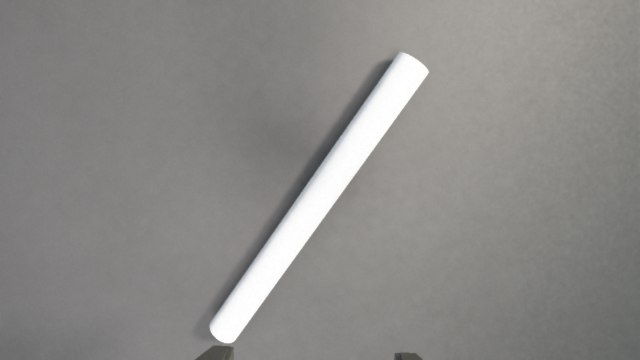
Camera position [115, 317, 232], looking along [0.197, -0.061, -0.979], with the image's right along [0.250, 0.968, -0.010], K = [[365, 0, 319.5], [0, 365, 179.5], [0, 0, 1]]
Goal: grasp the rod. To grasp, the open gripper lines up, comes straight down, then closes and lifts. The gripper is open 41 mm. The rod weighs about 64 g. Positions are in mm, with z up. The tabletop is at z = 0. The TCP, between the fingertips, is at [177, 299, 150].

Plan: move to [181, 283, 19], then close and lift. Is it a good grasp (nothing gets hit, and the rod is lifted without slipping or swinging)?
No

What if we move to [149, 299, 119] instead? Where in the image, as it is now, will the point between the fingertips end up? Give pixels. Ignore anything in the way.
[295, 220]

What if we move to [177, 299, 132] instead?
[315, 315]

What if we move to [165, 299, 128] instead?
[306, 278]

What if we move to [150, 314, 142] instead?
[344, 237]

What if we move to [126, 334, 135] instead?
[394, 126]
